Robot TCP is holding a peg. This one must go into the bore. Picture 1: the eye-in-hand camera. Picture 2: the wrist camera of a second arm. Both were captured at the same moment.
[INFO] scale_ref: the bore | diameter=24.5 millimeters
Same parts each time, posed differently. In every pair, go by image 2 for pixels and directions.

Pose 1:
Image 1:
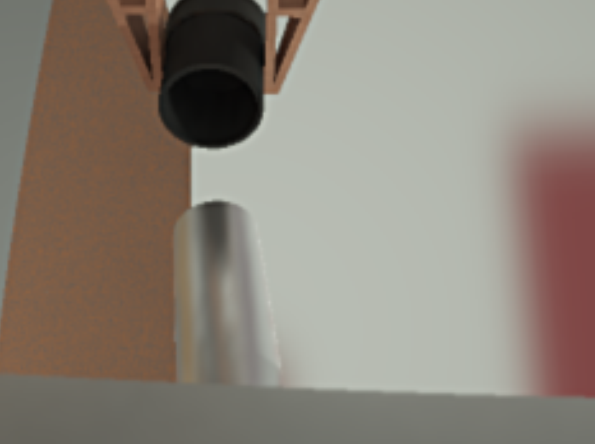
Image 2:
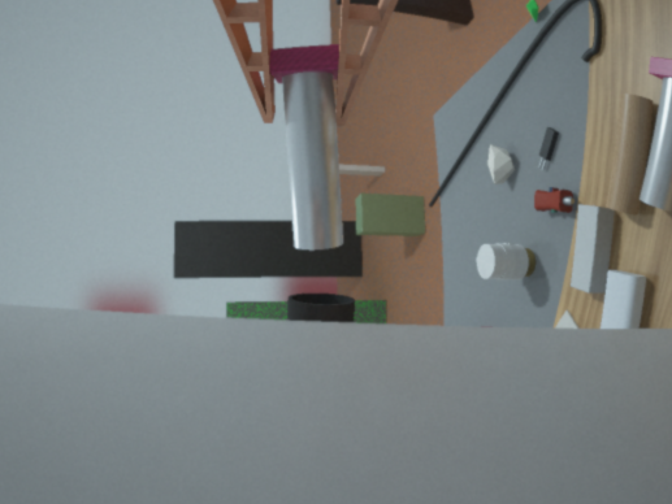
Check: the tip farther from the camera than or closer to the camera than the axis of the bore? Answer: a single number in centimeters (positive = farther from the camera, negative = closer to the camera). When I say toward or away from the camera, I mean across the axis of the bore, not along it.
2.7
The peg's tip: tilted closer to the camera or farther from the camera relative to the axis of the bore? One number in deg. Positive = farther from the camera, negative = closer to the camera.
9
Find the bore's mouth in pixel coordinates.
[321, 298]
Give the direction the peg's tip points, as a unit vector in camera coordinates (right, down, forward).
[0.07, 0.94, 0.32]

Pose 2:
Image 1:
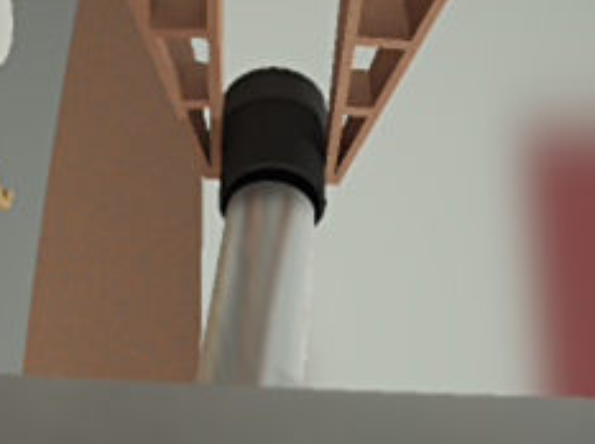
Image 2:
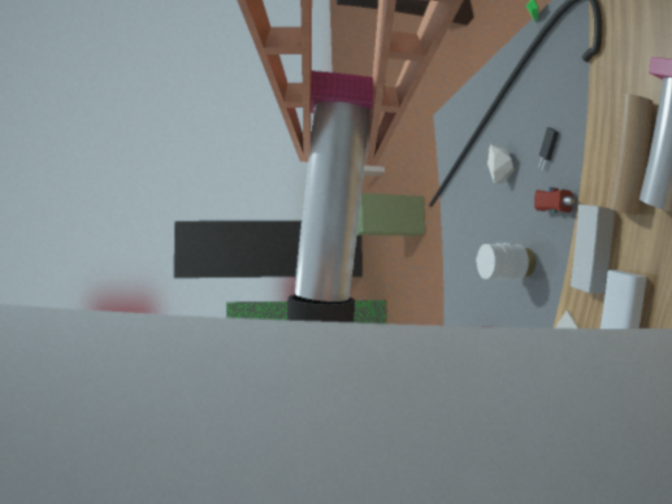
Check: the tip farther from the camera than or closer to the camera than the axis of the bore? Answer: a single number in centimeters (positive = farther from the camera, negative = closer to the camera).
0.3
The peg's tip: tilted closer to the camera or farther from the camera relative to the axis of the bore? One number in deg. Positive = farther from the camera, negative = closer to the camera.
2
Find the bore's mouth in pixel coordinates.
[321, 298]
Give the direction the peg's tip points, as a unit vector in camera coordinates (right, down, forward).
[-0.10, 0.97, 0.20]

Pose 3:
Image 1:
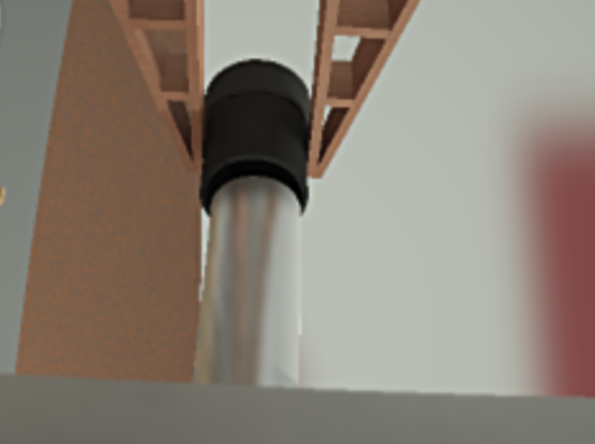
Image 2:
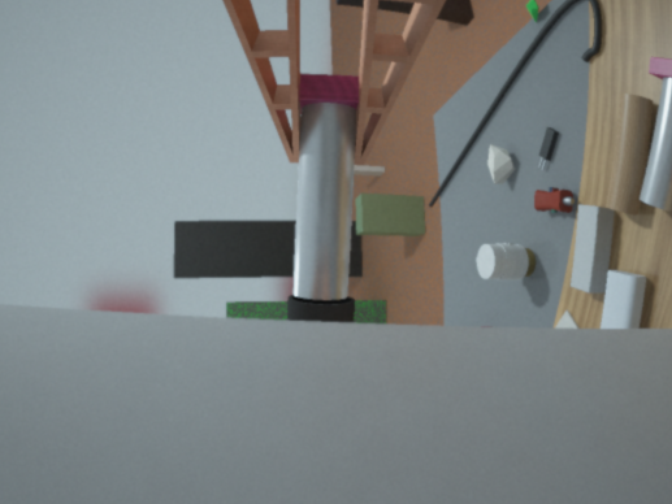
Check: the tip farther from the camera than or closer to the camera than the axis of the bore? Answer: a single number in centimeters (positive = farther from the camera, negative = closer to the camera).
0.4
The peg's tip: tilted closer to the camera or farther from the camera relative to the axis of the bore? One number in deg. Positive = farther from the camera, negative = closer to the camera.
0
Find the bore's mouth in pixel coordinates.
[321, 298]
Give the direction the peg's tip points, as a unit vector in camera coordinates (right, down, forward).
[-0.05, 0.98, 0.17]

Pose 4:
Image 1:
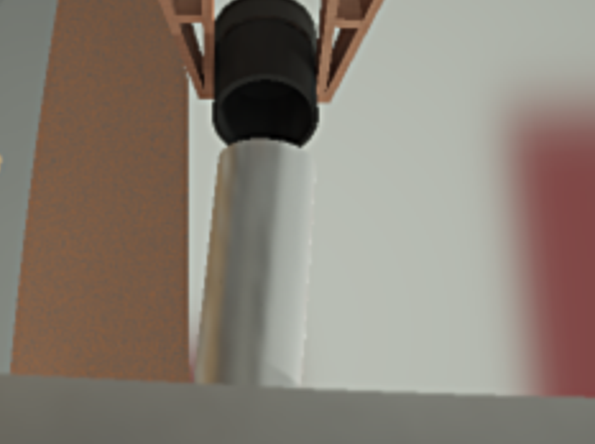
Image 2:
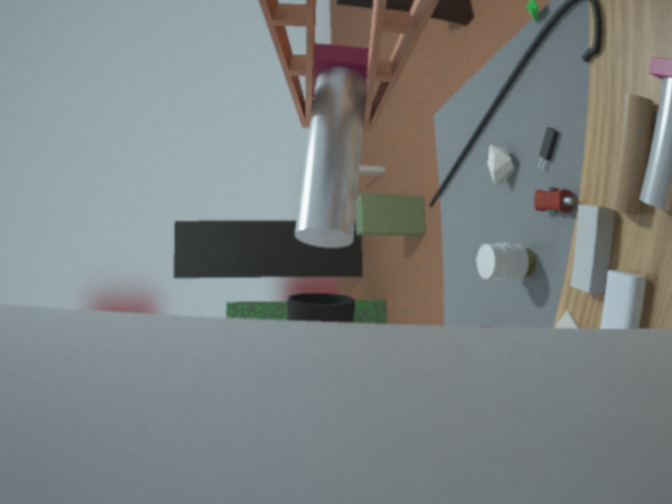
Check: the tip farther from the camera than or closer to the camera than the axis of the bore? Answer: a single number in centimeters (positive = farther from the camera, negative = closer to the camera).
-0.6
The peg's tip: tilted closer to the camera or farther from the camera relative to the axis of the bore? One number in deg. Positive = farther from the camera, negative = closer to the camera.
-21
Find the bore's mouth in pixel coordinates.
[321, 298]
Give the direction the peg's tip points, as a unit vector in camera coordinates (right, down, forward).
[-0.11, 0.97, -0.20]

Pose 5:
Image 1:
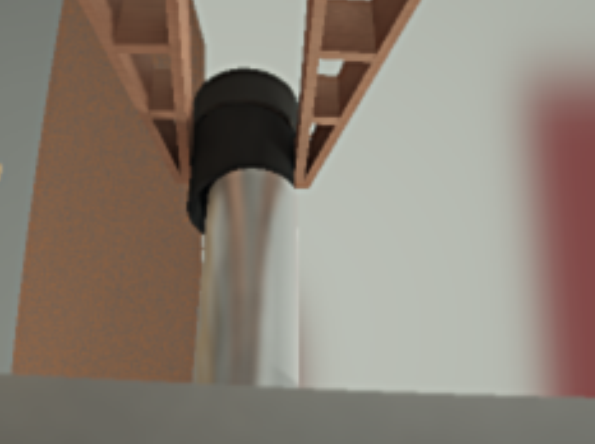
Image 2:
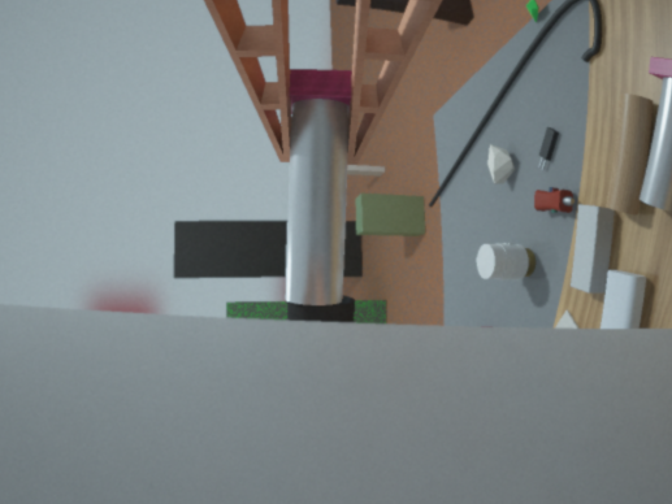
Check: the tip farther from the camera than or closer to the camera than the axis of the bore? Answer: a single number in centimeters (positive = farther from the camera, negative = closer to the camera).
-0.4
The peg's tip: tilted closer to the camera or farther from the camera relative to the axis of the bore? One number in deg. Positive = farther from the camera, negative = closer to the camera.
0
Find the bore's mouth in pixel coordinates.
[321, 298]
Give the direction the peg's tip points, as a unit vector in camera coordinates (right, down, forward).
[-0.03, 0.98, 0.17]
